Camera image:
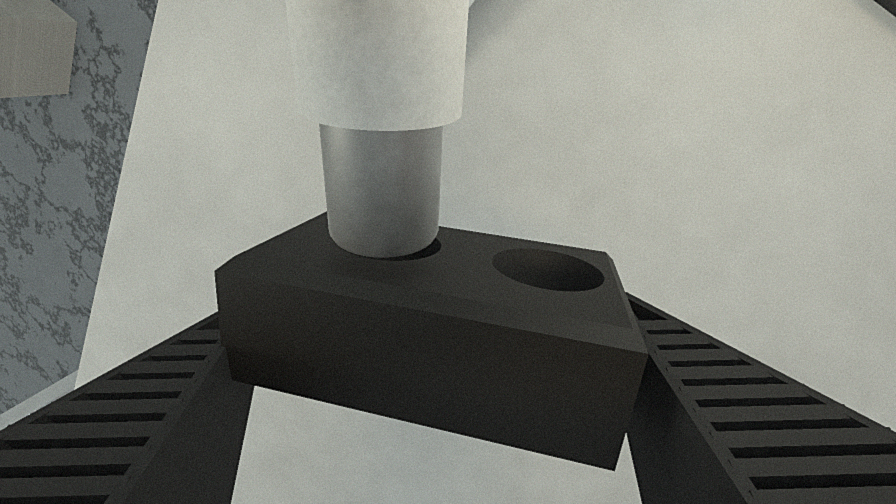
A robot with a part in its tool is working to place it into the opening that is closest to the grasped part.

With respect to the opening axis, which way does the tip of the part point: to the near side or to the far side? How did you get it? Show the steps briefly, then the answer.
If it were straight, the part would be seen about 72° from end-on
It's seen about 63° from end-on
Its tail end leans 72 - 63 = 9° to the near side, so its tip points to the far side
Answer: far side

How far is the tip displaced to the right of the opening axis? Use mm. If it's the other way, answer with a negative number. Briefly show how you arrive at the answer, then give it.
Tip at [384, 231], opening at [389, 241]
Gap along the axis ≈ 3.5 mm
Pushed straight in, it lands at [383, 251]
Its miss has a component of 5.5 px left
Scale that way ≈ 5.88 px/mm
Offset = 5.5 / 5.88 = 0.9 mm
Answer: -0.9

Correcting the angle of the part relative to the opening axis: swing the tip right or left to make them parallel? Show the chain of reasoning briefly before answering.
Tip at [384, 231]
30 mm back along its center line: [379, 25]
If it were straight, that would be at [394, 27]
The difference has a component of 13.6 px left
At about 7.53 px/mm, that's 13.6 / 7.53 = 1.8 mm
Its tail end leans asin(1.8 / 30) = 3° that way, so its tip points right
Answer: left

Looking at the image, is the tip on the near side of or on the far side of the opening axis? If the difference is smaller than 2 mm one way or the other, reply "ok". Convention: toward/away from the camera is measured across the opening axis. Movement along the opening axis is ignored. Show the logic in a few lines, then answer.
Tip at [384, 231], opening at [389, 241]
Gap along the axis ≈ 3.5 mm
Pushed straight in, it lands at [383, 251]
Its miss has a component of 10.6 px to the near side
Scale that way ≈ 1.97 px/mm
Offset = 10.6 / 1.97 = 5.4 mm
Answer: near side

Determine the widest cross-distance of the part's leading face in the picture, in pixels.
103

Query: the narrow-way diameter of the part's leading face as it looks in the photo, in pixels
47

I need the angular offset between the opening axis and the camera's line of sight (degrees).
71

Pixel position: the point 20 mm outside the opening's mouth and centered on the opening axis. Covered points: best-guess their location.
[395, 125]

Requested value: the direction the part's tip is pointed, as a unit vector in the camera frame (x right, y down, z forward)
[-0.05, 0.87, 0.50]

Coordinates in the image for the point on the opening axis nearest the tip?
[390, 222]
